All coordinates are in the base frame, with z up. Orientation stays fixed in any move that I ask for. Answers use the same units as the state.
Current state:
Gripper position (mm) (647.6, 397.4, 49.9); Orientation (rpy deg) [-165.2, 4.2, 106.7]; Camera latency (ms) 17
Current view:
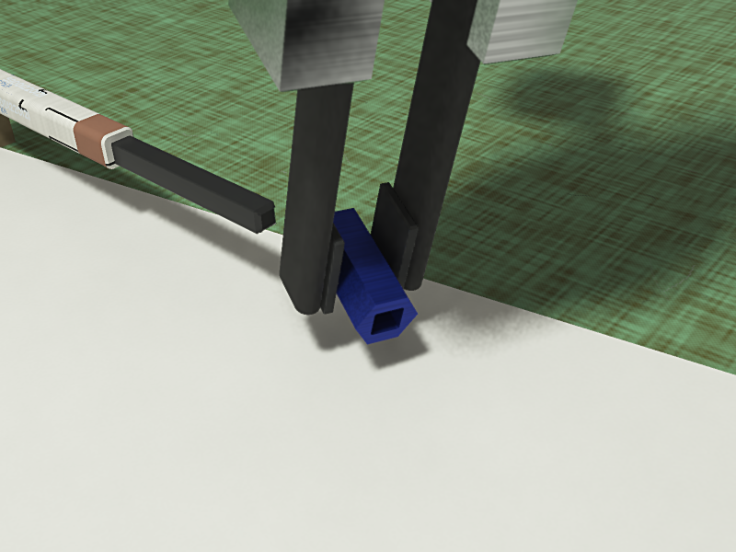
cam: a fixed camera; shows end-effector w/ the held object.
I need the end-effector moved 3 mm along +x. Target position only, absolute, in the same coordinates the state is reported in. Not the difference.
(650.6, 397.4, 49.9)
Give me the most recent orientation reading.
[-165.2, 4.2, 106.7]
